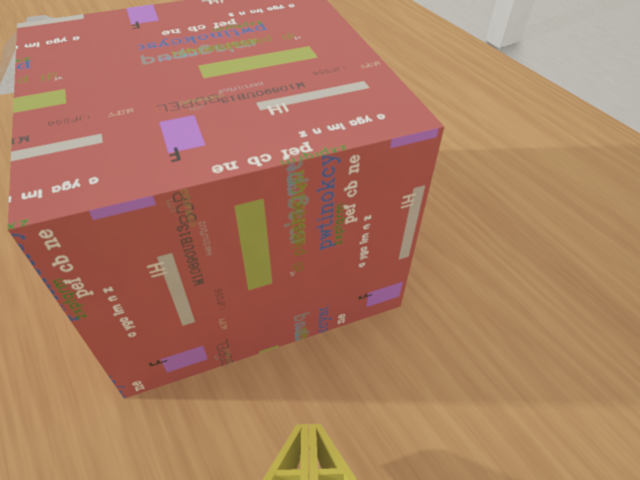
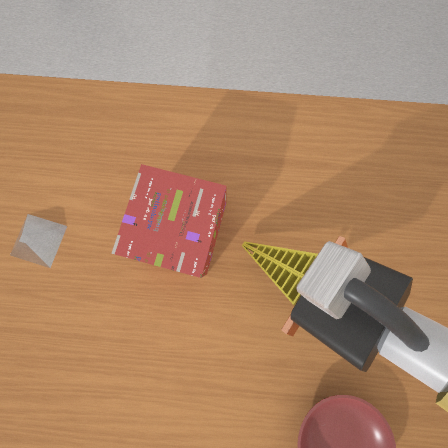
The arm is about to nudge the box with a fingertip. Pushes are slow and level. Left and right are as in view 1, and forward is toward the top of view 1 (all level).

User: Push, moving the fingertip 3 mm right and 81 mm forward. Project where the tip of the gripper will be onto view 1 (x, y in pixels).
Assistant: (320, 212)

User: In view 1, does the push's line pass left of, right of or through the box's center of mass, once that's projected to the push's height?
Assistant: Right of it

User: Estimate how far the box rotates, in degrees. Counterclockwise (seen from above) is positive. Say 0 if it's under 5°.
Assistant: 32

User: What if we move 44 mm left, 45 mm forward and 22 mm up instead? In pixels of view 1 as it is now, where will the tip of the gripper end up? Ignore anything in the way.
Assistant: (153, 245)

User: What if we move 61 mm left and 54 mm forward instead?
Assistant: (125, 269)
